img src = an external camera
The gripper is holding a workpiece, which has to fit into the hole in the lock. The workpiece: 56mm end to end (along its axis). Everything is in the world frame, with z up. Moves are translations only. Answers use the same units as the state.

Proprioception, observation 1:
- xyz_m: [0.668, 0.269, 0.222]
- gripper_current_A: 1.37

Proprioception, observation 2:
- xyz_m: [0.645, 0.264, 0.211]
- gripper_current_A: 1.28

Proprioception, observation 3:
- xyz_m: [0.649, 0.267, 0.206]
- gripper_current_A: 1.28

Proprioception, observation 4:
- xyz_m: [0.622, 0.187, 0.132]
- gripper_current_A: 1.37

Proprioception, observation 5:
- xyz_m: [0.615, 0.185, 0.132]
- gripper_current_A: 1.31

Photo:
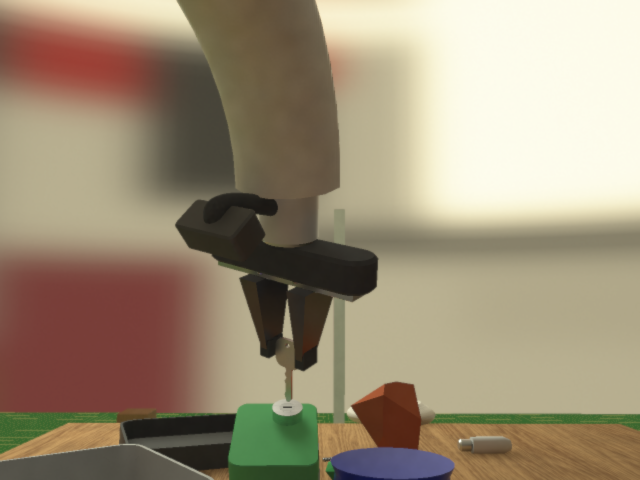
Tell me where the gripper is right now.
[0.615, 0.185, 0.132]
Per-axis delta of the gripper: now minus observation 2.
[-0.030, -0.079, -0.079]
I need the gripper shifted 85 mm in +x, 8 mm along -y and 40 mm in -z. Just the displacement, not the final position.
[0.085, -0.008, -0.040]
